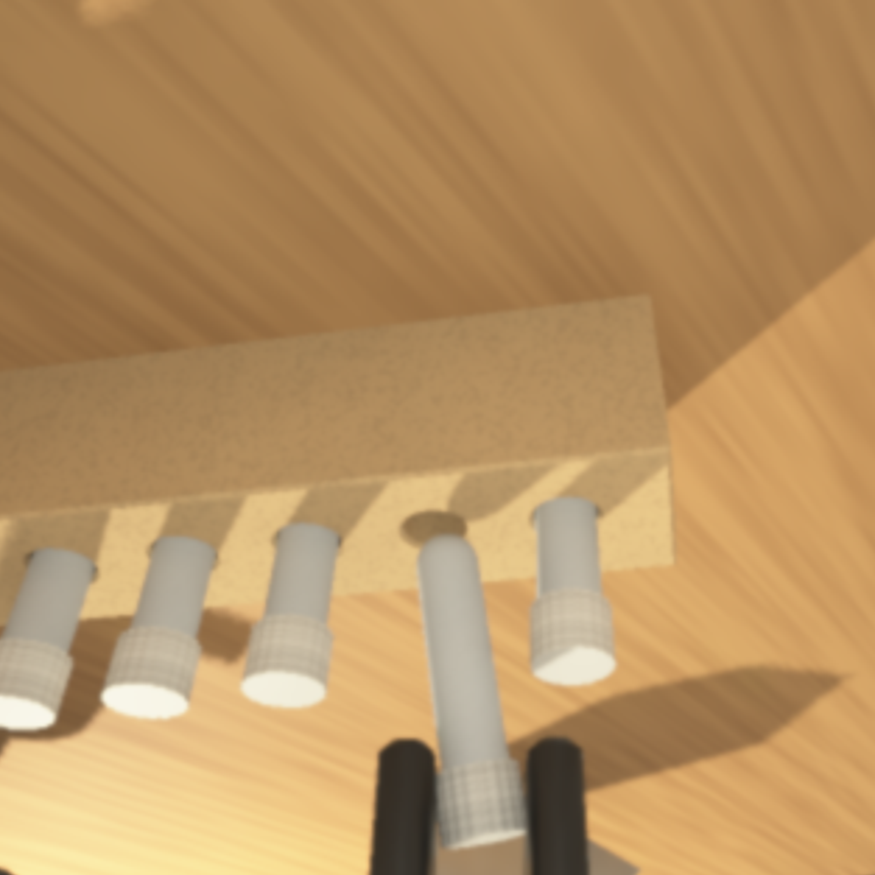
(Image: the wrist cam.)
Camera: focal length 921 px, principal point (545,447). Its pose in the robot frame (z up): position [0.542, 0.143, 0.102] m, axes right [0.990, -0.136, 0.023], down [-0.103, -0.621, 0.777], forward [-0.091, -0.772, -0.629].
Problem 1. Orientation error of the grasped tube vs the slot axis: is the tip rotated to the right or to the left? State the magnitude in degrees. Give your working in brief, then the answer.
Tip at (443,536)
30 mm back along its center line: (474,757)
If it were straight, that would be at (431,748)
The difference has a component of 43.7 px to the right
At about 8.24 px/mm, that's 43.7 / 8.24 = 5.3 mm
Its rear end leans asin(5.3 / 30) = 10° that way, so its tip points to the left
Answer: Left, 10°

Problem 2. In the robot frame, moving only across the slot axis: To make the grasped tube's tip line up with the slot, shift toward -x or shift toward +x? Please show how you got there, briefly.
Move to the right ≈ -1.2 mm, along [0.97, -0.25, 0.00]
Move further from the camera ≈ 1.3 mm, along [-0.25, -0.97, 0.00]
x: -1.2 × 0.97 + 1.3 × -0.25 = -1.5 mm
Answer: -x

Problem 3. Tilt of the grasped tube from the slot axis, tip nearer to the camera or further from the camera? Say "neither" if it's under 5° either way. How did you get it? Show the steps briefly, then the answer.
If it were straight, the grasped tube would be seen about 57° from end-on
It's seen about 67° from end-on
Its rear end leans 67 - 57 = 10° further from the camera, so its tip points nearer to the camera
Answer: Nearer

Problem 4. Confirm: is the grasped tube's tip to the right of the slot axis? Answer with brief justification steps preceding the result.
Tip at (443,536), slot at (435,531)
Gap along the axis ≈ 1.7 mm
Pushed straight in, it lands at (444,527)
Its miss has a component of 8.4 px to the right
Scale that way ≈ 7.13 px/mm
Offset = 8.4 / 7.13 = 1.2 mm
Answer: Yes

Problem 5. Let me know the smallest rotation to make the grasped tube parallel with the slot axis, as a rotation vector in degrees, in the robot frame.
[-12, -7, 0]

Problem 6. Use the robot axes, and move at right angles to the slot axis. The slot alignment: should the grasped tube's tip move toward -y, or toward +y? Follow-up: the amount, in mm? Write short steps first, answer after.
Move to the right ≈ -1.2 mm, along [0.97, -0.25, 0.00]
Move further from the camera ≈ 1.3 mm, along [-0.25, -0.97, 0.00]
y: -1.2 × -0.25 + 1.3 × -0.97 = -1.0 mm
Answer: -y, 1.0 mm

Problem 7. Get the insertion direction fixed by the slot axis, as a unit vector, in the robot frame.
[0.00, 0.00, -1.00]

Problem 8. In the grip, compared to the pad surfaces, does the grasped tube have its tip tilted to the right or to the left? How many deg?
Left, 9°

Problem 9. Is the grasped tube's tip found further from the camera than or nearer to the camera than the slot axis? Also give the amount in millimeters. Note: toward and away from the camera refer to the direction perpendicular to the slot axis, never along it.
Nearer, 1.3 mm

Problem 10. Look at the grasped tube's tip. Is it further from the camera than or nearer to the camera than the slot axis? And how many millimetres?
Nearer, 1.3 mm

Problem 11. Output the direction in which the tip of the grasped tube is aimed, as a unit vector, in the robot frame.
[-0.13, 0.21, -0.97]
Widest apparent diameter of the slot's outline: 65 px
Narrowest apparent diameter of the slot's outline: 36 px
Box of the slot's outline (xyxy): [403, 513, 467, 549]
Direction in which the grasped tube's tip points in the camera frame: [-0.18, -0.87, 0.46]
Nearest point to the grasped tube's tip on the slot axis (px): (434,541)
